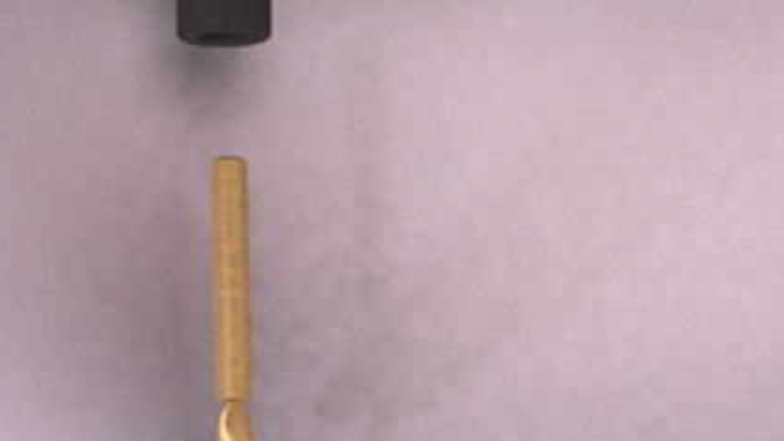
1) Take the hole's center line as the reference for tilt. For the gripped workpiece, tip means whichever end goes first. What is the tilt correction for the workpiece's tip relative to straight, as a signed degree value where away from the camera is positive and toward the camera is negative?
-3.9°
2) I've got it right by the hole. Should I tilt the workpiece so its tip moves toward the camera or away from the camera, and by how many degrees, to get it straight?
Tip toward the camera, 3.9°
